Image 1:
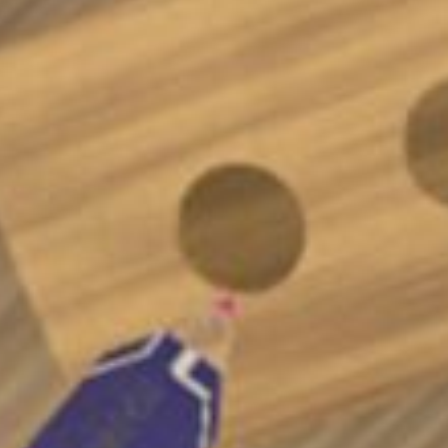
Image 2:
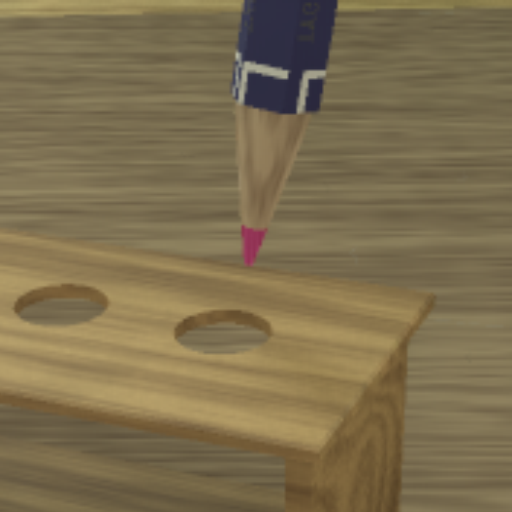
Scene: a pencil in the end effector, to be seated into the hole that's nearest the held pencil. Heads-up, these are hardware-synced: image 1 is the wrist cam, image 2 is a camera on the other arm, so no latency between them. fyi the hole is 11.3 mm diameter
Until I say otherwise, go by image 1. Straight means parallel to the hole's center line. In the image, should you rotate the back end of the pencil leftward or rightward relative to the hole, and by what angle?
Rightward, 2.7°

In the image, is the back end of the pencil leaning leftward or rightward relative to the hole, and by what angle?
Leftward, 2.7°

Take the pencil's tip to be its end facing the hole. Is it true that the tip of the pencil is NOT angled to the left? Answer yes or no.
yes

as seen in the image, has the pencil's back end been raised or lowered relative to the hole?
it's been lowered.

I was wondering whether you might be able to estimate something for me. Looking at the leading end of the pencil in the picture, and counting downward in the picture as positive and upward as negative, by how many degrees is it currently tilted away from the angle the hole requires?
-10.8°

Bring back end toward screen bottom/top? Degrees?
Toward screen top, 10.8°

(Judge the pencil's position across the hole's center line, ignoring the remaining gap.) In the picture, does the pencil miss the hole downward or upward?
It misses downward in the picture.

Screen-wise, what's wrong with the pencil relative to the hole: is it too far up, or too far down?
It's too far down on the screen.

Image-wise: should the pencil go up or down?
Up
